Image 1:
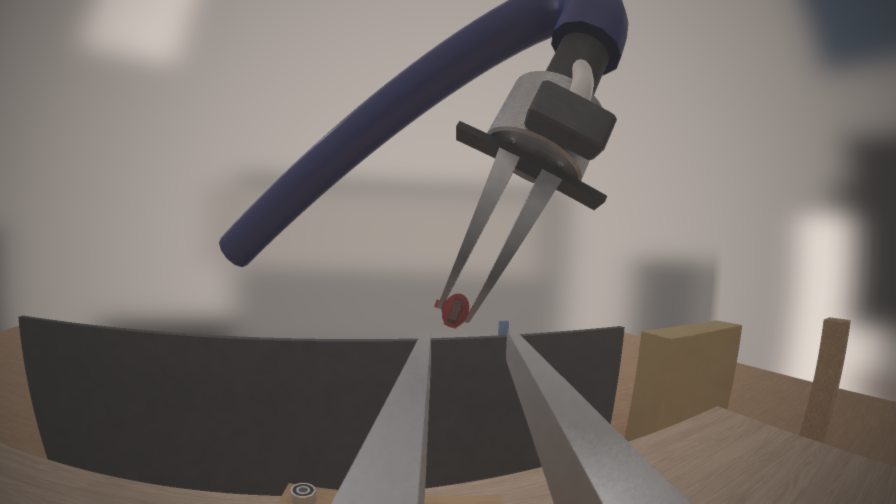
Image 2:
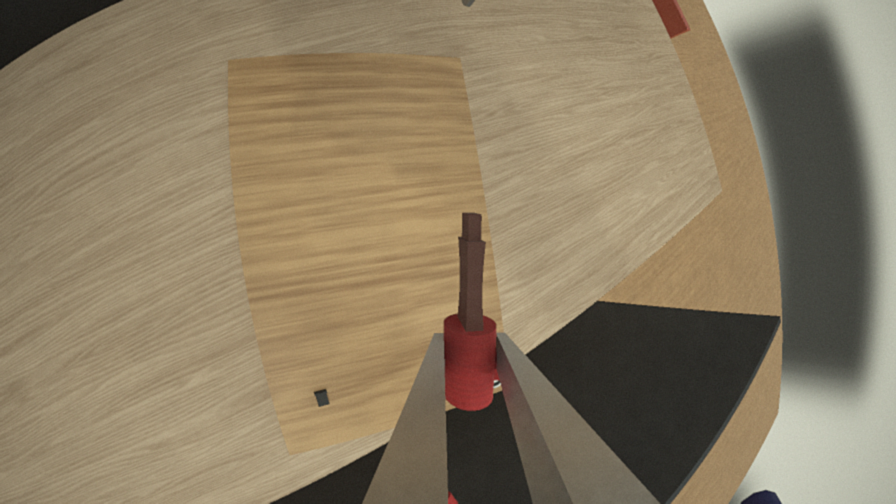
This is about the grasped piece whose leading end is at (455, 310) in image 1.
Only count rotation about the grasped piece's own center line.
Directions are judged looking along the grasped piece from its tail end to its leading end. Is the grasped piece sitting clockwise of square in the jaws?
Yes
